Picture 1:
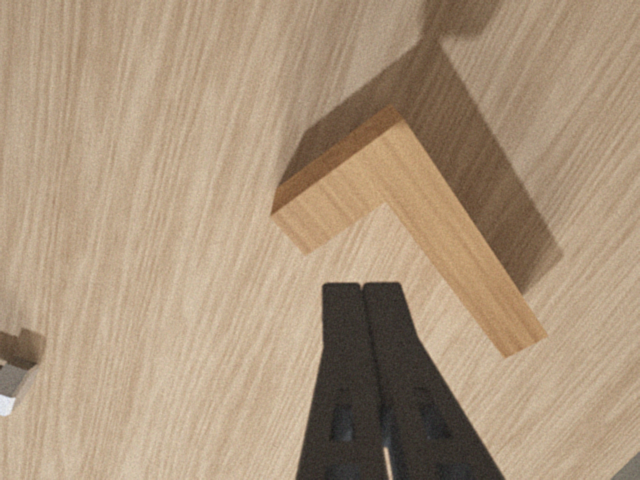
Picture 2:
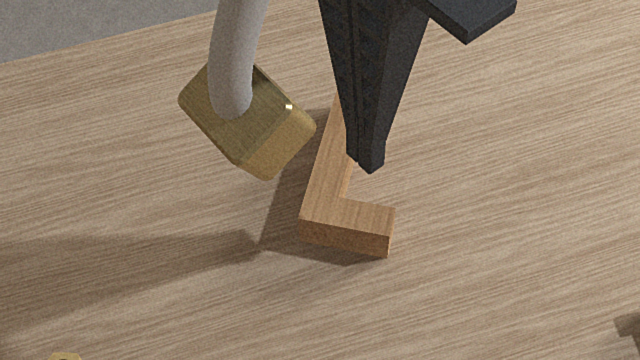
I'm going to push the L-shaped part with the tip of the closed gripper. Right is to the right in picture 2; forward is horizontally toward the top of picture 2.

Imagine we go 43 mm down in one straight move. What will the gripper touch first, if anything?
The L-shaped part
